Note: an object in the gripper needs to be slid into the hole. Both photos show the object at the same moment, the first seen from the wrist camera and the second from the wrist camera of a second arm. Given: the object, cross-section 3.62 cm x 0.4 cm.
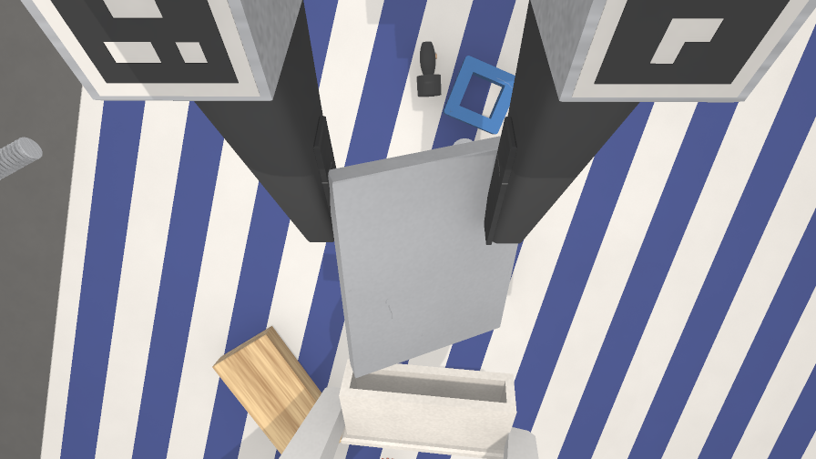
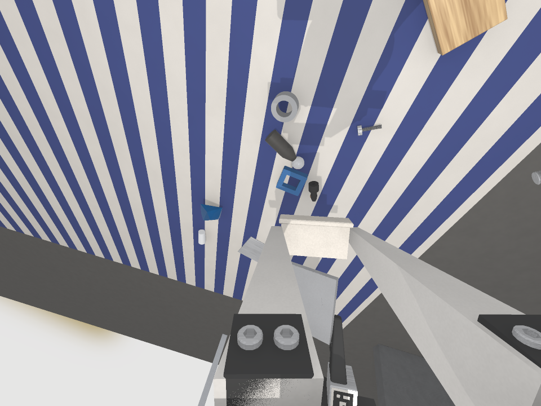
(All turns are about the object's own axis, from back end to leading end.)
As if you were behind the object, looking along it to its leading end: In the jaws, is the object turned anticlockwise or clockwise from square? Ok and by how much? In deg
anticlockwise, 23.5 degrees

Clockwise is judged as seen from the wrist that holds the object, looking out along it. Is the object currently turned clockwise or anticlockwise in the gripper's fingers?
anticlockwise

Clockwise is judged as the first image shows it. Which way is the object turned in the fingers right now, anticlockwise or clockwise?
anticlockwise
